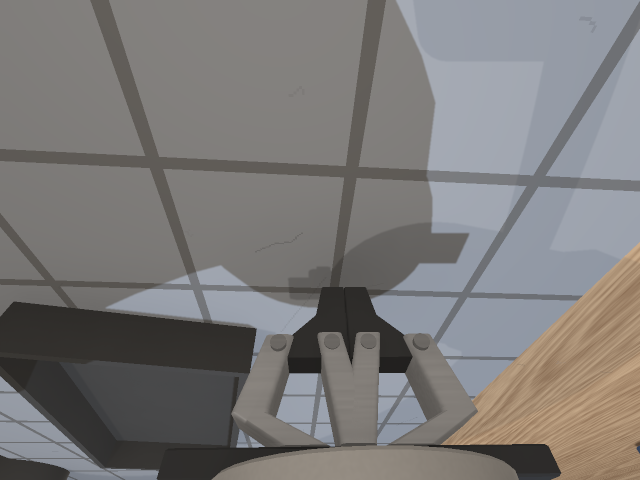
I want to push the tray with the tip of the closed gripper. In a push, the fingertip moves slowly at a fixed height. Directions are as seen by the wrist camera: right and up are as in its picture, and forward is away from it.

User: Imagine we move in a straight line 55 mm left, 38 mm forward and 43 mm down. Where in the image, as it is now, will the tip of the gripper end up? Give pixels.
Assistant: (222, 370)

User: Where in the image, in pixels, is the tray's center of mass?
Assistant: (162, 407)

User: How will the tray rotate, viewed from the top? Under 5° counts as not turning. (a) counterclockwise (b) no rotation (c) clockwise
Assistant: b
